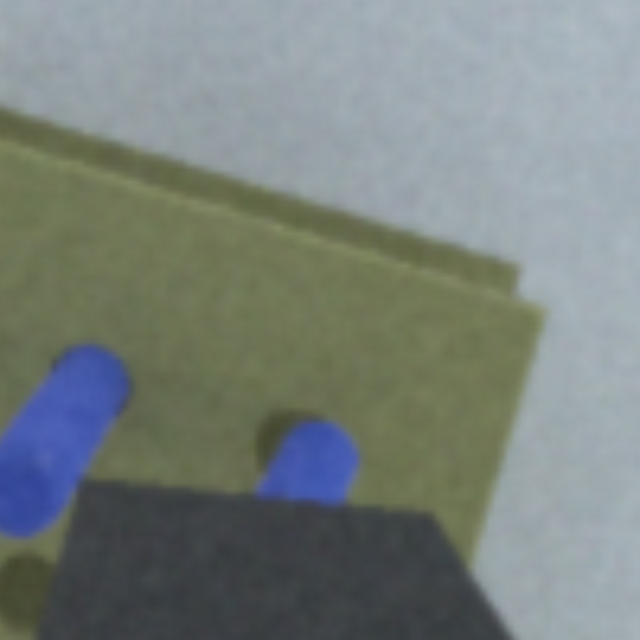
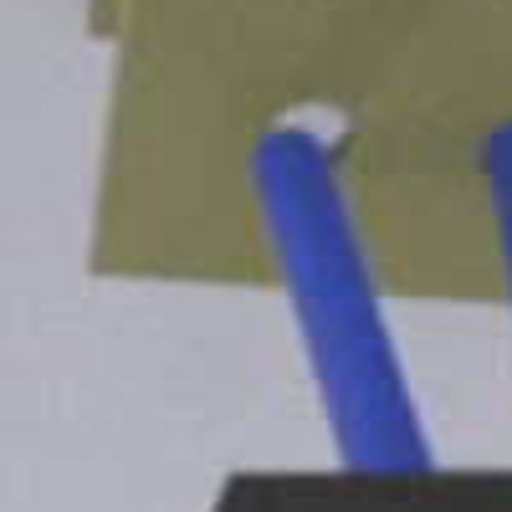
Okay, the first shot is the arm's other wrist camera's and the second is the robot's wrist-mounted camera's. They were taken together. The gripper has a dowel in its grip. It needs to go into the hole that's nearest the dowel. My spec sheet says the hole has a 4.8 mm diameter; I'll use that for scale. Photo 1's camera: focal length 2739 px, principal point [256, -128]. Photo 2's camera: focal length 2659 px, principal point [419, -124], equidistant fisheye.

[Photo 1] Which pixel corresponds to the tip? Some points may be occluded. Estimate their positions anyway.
[321, 455]
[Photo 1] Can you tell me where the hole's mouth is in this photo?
[294, 451]
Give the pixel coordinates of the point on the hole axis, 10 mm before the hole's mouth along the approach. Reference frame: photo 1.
[290, 480]
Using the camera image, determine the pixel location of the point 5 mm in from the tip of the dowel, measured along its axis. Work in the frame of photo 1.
[309, 478]
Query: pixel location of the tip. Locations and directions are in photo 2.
[285, 153]
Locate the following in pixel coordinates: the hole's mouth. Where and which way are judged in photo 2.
[311, 138]
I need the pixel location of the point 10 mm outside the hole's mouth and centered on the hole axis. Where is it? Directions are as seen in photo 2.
[323, 246]
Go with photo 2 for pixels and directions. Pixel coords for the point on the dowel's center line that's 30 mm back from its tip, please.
[387, 463]
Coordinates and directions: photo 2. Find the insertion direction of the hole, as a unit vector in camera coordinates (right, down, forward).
[-0.10, -0.54, 0.84]
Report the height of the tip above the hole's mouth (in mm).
1.2 mm
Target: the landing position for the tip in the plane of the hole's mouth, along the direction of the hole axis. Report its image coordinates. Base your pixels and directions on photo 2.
[284, 141]
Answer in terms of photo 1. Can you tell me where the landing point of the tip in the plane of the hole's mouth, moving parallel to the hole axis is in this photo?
[321, 452]
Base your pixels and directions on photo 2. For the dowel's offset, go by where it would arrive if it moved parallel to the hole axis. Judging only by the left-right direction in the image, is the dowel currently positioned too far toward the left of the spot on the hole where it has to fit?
Yes
